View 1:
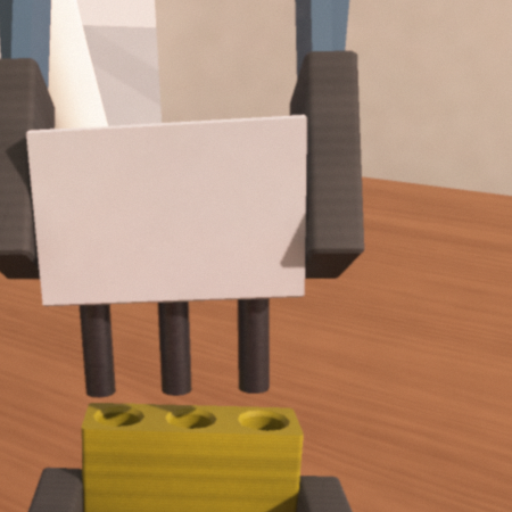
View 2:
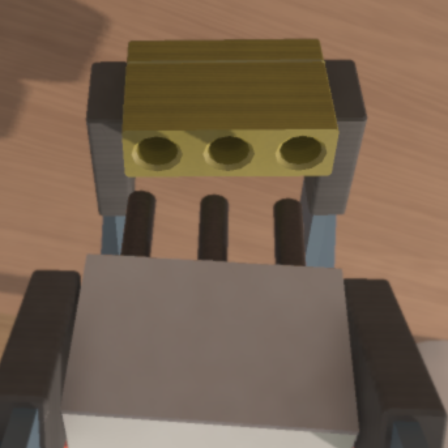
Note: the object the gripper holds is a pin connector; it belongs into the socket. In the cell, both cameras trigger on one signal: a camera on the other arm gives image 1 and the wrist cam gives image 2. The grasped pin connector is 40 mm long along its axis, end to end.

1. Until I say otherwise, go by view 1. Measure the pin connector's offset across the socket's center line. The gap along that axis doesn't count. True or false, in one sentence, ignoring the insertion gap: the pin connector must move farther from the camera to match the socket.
True, it must move farther from the camera.
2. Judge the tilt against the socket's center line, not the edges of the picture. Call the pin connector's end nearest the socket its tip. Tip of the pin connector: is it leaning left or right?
Right.
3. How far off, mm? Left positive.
2 mm
